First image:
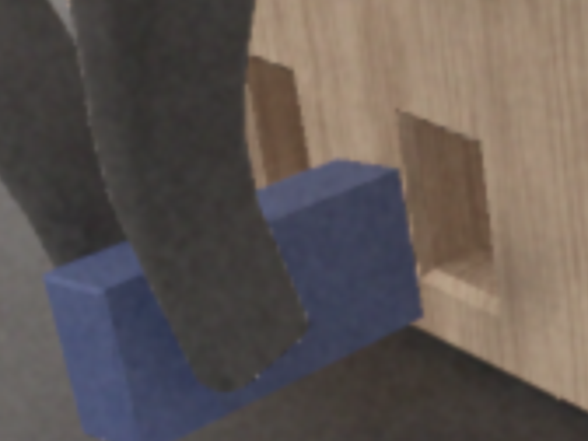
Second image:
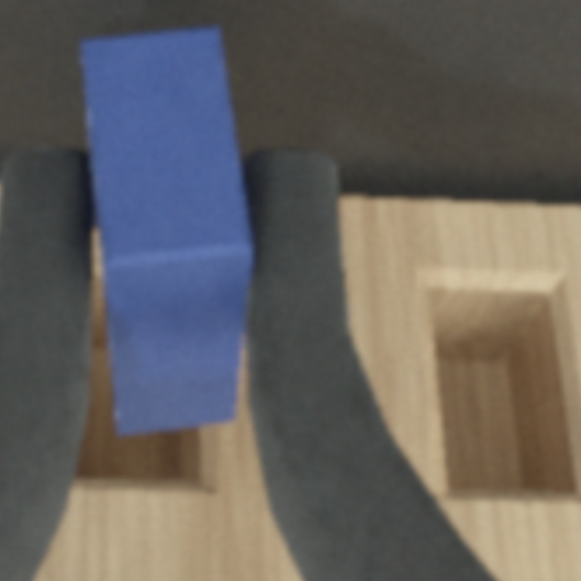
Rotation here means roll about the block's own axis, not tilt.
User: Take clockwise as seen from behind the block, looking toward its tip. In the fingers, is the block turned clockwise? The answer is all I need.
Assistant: No
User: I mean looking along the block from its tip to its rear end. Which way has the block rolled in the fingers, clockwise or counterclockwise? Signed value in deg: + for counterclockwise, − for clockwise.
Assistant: -6.8
